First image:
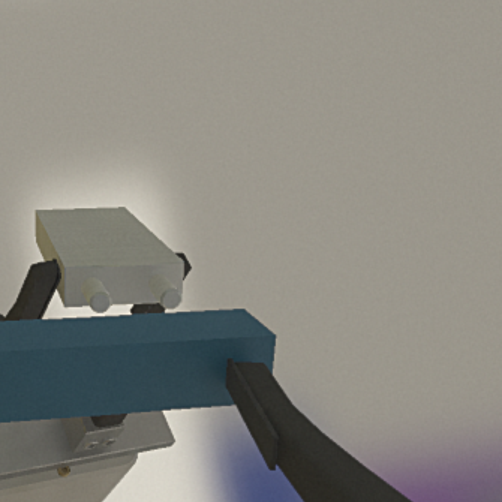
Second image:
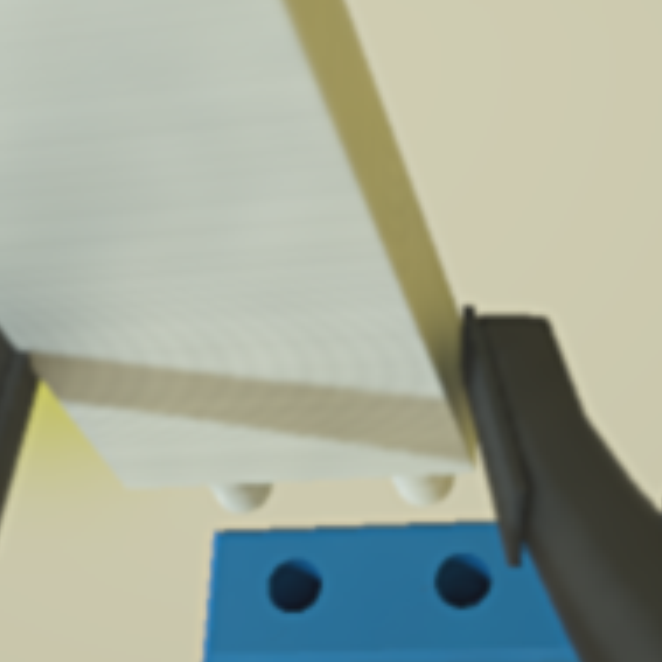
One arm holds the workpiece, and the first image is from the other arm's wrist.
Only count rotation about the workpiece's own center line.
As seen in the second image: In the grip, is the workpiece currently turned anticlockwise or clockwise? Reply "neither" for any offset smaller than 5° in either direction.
neither
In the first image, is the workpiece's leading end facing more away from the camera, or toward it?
toward
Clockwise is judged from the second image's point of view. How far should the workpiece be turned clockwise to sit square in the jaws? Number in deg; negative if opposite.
-4
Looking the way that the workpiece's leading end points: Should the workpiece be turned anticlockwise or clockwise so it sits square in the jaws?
anticlockwise
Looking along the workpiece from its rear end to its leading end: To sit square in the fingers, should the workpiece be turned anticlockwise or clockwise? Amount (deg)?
anticlockwise, 4°
